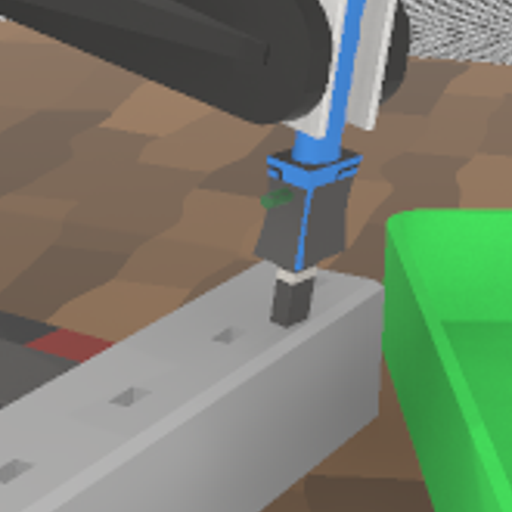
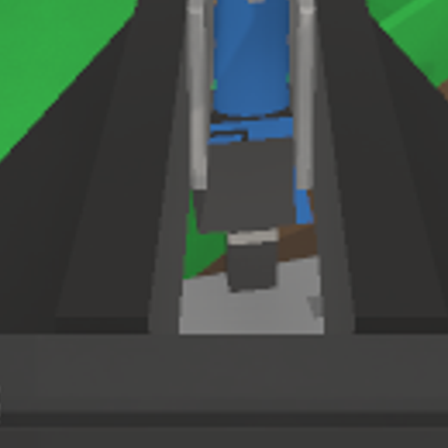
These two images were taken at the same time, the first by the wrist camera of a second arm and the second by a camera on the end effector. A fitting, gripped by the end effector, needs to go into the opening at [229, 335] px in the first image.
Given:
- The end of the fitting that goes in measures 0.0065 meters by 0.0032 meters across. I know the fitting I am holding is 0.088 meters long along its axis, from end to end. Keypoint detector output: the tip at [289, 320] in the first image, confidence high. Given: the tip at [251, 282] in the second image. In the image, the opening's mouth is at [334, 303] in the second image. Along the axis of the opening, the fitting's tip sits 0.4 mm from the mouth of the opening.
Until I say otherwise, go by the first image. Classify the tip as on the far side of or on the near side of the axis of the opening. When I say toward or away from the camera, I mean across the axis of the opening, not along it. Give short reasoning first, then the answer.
The first image: tip at [289, 320], opening at [229, 335]
The second image: tip at [251, 282], opening at [334, 303]
Let g be the gap along the axis, d the offset away from the first image's camera, and s the offset to the right in the first image
s ≈ 9.5 mm
In the first image it looks 2.5 mm out along the axis: 0.93 g + 0.36 d - 0.01 s = 2.5
In the second image it looks 0.9 mm out along the axis: 0.67 g - 0.59 d + 0.45 s = 0.9
Solving: g = 0.4 mm, d = 6.2 mm
=> far side
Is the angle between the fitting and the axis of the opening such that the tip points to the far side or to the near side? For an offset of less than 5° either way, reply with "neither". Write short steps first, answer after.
Tip at [289, 320]
20 mm back along its center line: [308, 202]
If it were straight, that would be at [292, 199]
The difference has a component of 1.8 px to the near side
At about 1.87 px/mm, that's 1.8 / 1.87 = 1.0 mm
Its rear end leans asin(1.0 / 20) = 3° that way, so its tip points to the far side
=> neither
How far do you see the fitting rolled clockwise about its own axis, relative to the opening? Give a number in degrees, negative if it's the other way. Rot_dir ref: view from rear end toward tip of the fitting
6
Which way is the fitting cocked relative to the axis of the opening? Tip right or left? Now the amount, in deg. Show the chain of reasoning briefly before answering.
Tip at [289, 320]
20 mm back along its center line: [308, 202]
If it were straight, that would be at [292, 199]
The difference has a component of 16.0 px right
At about 6.39 px/mm, that's 16.0 / 6.39 = 2.5 mm
Its rear end leans asin(2.5 / 20) = 7° that way, so its tip points left
=> 7° left
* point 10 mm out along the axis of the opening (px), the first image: [230, 274]
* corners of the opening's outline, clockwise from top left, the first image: [209, 339], [230, 326], [249, 330], [228, 343]
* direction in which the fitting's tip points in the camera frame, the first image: [-0.17, 0.84, 0.51]
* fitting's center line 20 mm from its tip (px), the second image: [251, 154]
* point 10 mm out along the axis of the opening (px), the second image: [340, 246]
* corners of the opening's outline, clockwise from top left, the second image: [306, 297], [353, 288], [362, 309], [314, 318]
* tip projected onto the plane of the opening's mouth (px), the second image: [251, 284]
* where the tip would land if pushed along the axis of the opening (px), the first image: [289, 322]
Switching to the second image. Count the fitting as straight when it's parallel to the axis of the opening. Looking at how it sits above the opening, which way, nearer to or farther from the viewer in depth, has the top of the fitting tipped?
Away from the viewer
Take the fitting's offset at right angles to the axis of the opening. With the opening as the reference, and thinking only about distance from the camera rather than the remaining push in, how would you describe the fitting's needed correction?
Closer to the camera
